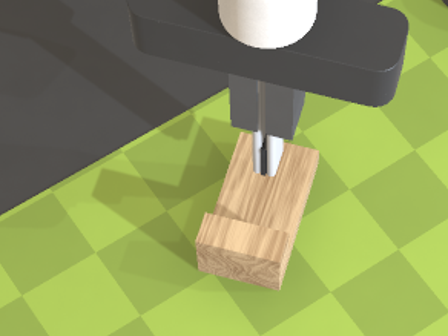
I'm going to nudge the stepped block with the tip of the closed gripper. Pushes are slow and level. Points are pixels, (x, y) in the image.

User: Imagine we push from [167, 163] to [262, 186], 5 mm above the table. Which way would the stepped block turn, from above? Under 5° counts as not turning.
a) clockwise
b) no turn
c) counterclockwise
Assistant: a
